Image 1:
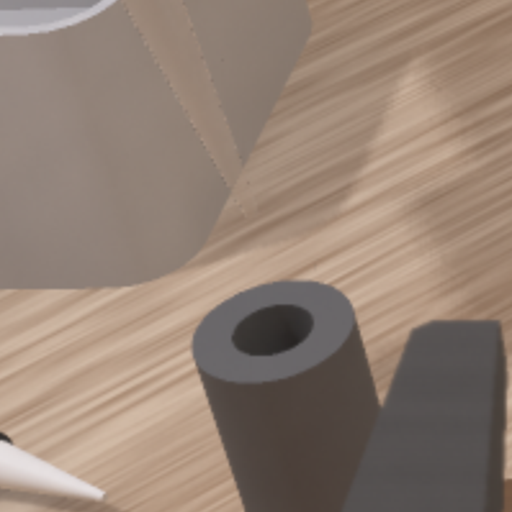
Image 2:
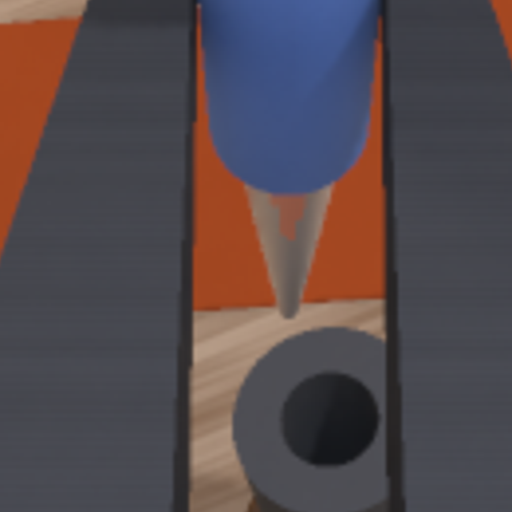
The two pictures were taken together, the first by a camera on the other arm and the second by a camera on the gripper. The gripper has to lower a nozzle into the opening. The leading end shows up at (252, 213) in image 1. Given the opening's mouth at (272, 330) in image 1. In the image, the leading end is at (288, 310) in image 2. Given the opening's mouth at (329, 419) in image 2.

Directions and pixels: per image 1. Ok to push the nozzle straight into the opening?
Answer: Not yet. Swing the nozzle's top 7 degrees right and 8 degrees towards the camera, pivoting on its leading end. Shift the nozzle 1.7 mm left and 3.4 mm away from the camera. Then guide it straight in.
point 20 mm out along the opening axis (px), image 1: (234, 203)
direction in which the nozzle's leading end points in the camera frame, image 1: [0.29, 0.81, 0.52]
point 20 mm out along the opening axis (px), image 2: (306, 341)
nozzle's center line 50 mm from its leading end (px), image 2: (289, 120)
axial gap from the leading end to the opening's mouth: 20.1 mm
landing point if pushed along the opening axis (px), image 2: (313, 390)
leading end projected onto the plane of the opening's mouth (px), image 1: (290, 340)
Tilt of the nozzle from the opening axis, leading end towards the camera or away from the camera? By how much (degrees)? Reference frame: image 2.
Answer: away, 10 degrees
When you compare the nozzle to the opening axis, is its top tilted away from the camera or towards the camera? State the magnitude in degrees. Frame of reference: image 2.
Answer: towards, 10 degrees
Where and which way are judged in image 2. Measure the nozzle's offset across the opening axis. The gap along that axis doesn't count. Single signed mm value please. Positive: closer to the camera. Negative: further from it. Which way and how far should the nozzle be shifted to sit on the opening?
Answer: 3.7
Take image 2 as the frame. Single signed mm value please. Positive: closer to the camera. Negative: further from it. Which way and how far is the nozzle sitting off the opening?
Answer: -3.7
